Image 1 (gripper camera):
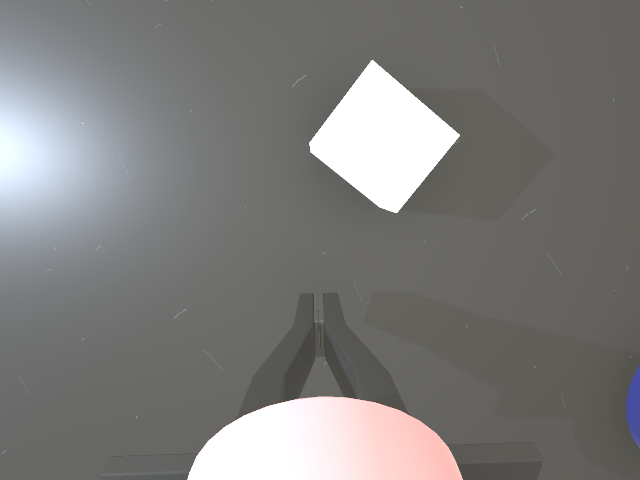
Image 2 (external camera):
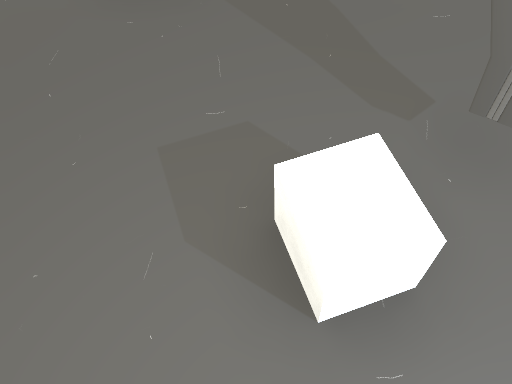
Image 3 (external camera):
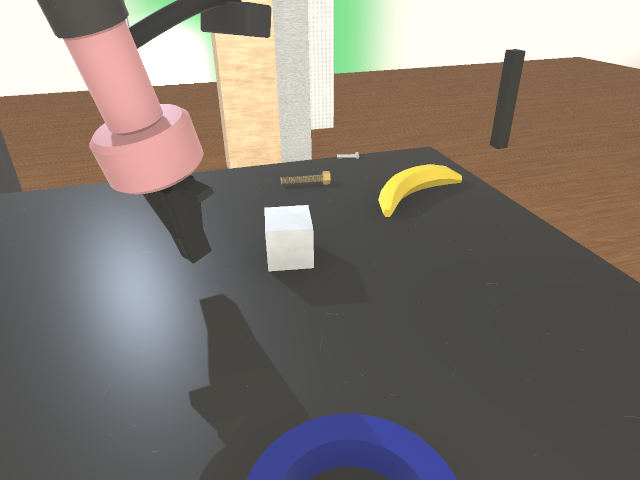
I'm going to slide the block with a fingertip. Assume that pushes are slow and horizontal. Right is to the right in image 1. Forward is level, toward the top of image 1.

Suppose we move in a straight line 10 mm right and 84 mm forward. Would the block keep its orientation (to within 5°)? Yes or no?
No
